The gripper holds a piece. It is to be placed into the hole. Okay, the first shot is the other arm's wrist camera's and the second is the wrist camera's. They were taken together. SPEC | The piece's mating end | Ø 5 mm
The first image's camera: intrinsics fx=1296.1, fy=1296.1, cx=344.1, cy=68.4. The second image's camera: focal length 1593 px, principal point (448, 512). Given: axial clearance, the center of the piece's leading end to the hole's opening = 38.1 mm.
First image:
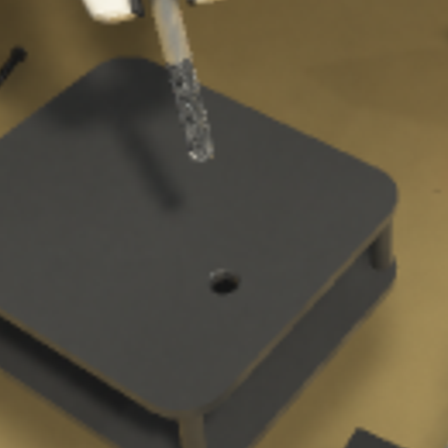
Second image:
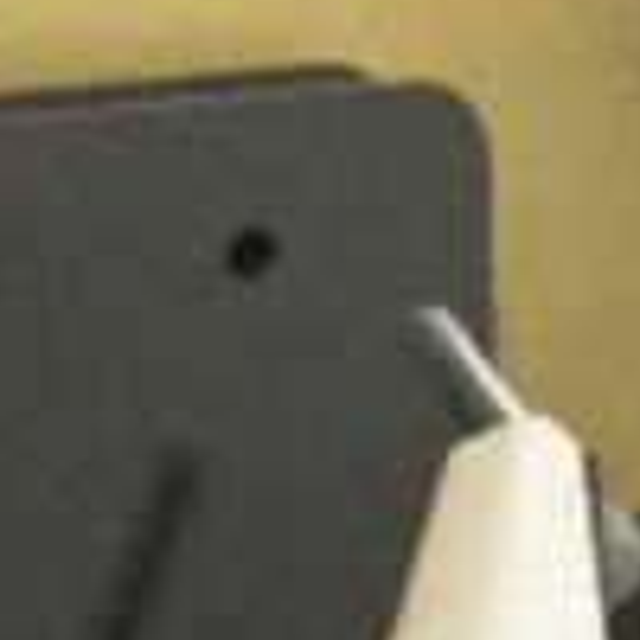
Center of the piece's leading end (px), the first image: (202, 154)
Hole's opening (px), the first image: (223, 281)
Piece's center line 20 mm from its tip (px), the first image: (178, 60)
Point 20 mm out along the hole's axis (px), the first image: (216, 214)
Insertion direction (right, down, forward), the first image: [0.01, 0.77, 0.63]
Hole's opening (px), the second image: (252, 257)
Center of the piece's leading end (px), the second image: (424, 327)
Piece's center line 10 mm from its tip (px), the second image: (464, 381)
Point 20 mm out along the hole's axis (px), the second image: (325, 292)
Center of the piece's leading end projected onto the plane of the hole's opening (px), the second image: (270, 254)
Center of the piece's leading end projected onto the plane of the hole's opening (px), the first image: (217, 287)
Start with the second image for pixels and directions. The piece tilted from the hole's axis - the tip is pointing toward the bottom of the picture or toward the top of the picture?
Up
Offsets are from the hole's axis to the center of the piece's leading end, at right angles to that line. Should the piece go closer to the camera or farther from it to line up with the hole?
Closer
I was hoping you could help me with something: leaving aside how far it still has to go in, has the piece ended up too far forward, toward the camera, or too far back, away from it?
back
